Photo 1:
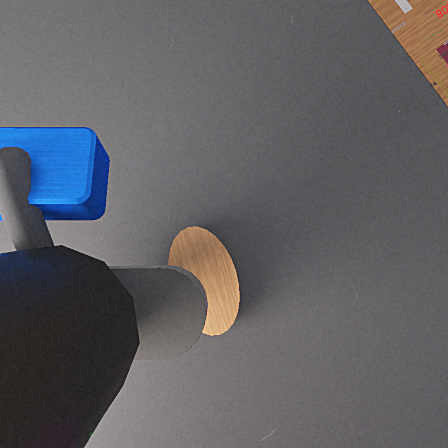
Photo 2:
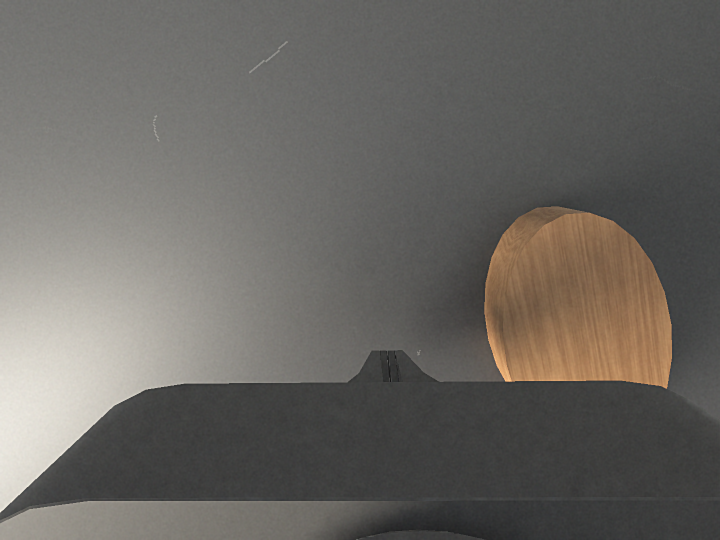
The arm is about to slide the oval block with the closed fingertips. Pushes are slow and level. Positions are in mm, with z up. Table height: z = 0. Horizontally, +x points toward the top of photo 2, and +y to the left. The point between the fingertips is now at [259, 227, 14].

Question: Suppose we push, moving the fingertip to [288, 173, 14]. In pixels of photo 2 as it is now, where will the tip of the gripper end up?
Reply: [567, 283]

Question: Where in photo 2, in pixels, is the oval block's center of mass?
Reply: [571, 332]

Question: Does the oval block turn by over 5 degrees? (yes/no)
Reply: yes

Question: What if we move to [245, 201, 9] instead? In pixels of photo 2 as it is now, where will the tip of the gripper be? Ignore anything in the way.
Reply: [460, 402]

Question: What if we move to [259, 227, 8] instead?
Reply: [386, 362]

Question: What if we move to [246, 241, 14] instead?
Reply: [342, 407]
